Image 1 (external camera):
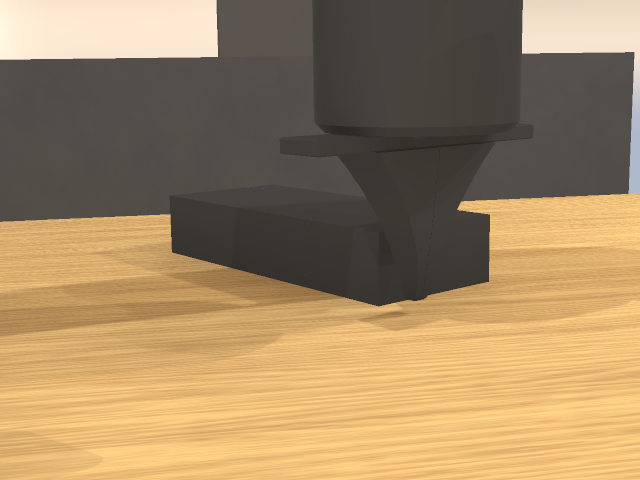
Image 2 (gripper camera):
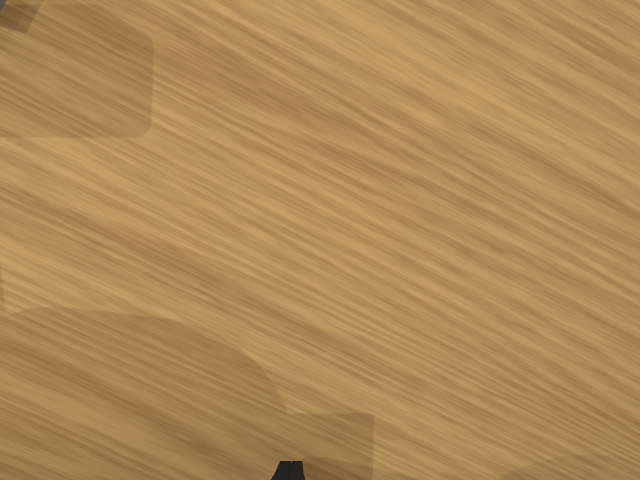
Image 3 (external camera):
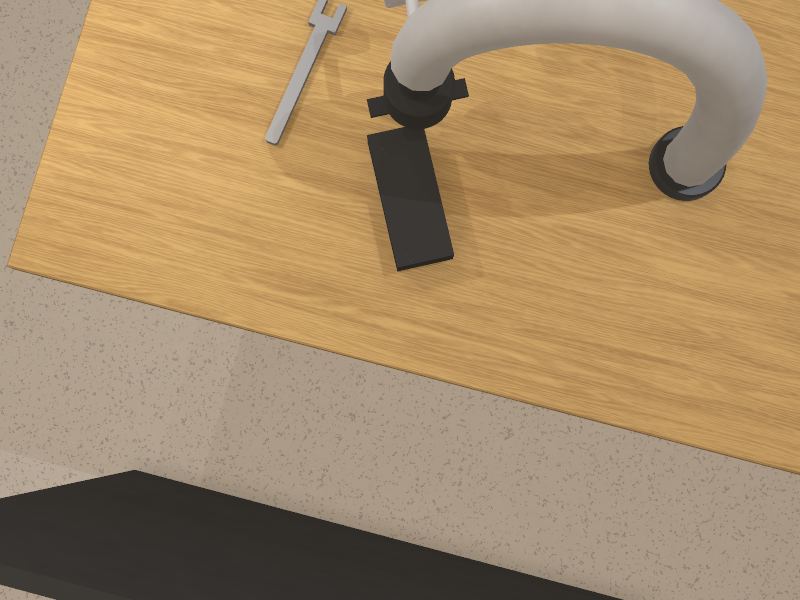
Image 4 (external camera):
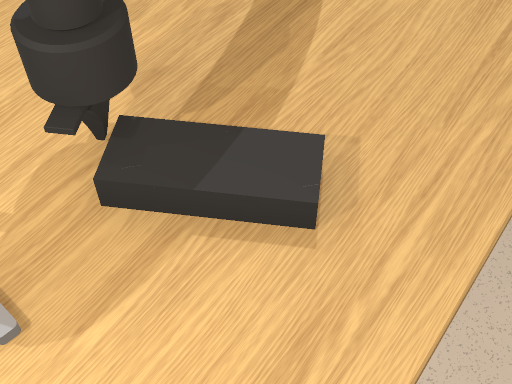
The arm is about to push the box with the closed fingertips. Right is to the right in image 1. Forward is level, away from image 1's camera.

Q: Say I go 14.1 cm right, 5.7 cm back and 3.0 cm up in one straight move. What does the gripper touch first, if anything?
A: Nothing
